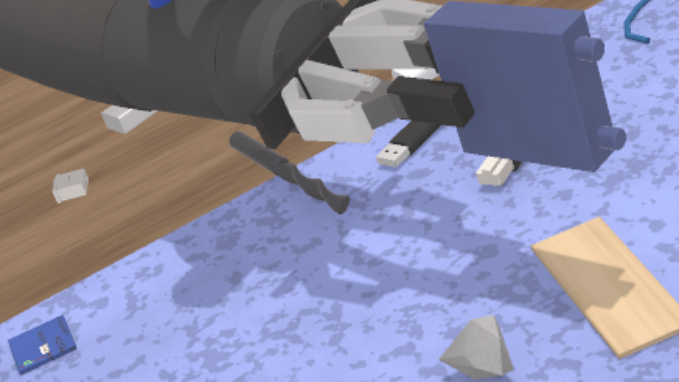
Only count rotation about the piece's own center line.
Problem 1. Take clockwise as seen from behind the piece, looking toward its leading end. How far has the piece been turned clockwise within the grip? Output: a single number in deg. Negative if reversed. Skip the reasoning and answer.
-8

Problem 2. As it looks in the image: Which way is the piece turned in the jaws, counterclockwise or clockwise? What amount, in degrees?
clockwise, 8°
